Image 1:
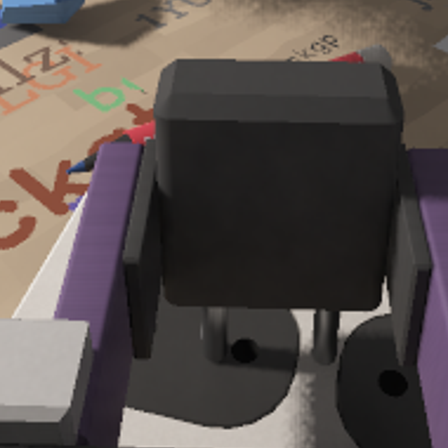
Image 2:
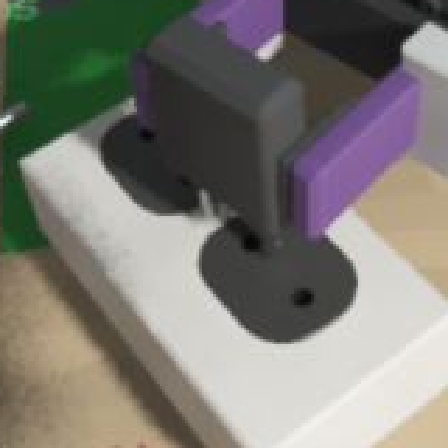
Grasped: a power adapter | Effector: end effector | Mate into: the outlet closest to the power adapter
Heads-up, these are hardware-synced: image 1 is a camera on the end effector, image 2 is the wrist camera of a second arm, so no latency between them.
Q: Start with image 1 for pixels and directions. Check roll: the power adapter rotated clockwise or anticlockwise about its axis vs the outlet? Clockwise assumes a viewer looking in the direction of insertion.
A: anticlockwise
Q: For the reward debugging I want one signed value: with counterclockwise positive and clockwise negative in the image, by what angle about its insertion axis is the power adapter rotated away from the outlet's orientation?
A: 12°
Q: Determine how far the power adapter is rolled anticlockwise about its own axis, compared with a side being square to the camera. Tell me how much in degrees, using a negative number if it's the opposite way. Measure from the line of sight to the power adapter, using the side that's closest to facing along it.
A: 2
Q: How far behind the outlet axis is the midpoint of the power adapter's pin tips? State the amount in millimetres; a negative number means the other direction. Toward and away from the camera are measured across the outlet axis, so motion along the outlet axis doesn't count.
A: -3.1
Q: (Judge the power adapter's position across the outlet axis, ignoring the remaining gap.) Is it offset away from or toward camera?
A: Toward
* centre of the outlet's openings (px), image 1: (193,338)
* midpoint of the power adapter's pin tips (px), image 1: (269,354)
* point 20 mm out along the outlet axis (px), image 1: (191,257)
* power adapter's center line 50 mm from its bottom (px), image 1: (276,124)
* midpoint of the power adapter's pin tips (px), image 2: (240,231)
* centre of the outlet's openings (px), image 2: (276,269)
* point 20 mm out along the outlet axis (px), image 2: (271,216)
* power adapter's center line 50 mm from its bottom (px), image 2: (223,86)
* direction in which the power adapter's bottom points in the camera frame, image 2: [0.08, 0.72, 0.69]
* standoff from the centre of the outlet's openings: 0.2 mm
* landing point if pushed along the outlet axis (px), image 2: (240,231)
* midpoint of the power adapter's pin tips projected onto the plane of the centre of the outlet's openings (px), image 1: (269,355)
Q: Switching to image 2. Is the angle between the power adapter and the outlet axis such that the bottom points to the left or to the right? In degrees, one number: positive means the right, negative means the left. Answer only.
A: 0
